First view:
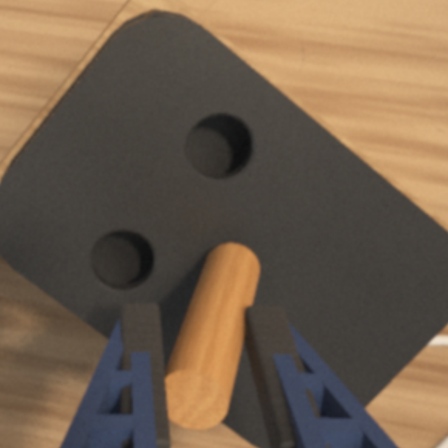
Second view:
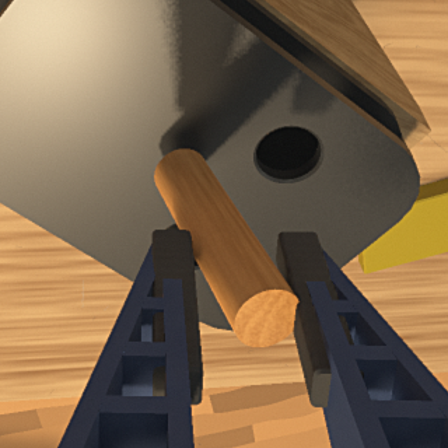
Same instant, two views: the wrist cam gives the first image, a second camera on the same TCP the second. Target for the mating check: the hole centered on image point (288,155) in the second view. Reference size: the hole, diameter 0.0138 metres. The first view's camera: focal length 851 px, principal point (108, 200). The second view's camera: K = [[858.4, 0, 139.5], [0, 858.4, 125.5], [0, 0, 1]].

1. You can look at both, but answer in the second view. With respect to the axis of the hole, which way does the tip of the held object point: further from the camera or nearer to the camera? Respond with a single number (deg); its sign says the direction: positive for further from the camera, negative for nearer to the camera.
4
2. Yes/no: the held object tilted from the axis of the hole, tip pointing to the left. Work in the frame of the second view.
Yes
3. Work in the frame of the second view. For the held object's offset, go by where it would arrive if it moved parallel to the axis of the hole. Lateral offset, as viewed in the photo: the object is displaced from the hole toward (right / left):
Left
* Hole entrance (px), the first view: (123, 261)
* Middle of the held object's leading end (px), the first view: (232, 267)
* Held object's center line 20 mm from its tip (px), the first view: (218, 314)
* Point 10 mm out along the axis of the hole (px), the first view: (123, 278)
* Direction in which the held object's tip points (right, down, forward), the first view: [0.26, -0.37, 0.89]
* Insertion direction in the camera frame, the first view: [0.01, -0.27, 0.96]
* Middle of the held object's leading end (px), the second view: (180, 173)
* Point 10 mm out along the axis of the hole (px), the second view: (295, 183)
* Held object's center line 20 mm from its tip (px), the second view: (211, 224)
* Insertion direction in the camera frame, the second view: [0.01, -0.54, 0.84]
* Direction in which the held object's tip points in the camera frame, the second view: [-0.24, -0.43, 0.87]
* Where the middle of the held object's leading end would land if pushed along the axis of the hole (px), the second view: (179, 157)
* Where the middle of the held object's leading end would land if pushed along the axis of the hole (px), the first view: (229, 258)
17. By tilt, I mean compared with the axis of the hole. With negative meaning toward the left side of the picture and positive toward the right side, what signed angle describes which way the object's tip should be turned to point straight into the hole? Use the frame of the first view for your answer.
-16°
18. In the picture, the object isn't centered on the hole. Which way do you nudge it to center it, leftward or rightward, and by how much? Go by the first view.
Leftward, 22.7 mm
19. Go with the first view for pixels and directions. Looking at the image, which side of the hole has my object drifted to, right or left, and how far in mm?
Right, 22.7 mm
